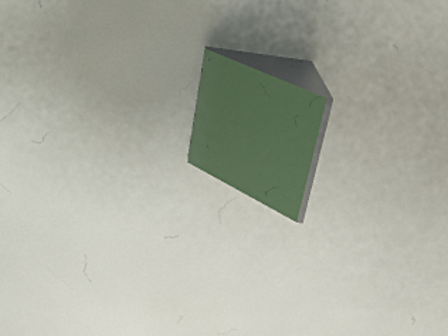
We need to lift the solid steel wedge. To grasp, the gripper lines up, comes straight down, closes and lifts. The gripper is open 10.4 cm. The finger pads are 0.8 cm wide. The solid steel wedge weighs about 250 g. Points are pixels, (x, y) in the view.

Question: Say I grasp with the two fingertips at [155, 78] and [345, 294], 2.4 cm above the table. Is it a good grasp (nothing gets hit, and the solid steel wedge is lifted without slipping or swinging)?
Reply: No.
